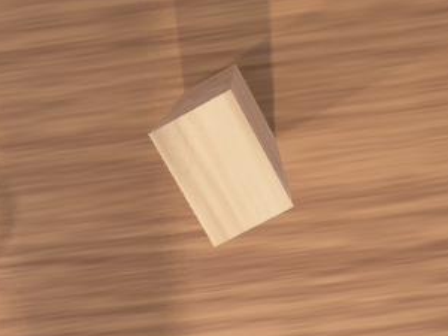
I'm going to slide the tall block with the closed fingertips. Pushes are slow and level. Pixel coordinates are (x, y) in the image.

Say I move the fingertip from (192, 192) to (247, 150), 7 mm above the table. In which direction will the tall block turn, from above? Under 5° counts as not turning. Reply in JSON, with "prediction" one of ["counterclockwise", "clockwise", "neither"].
{"prediction": "counterclockwise"}

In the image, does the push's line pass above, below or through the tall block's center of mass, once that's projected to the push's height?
Below it

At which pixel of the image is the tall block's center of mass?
(227, 136)
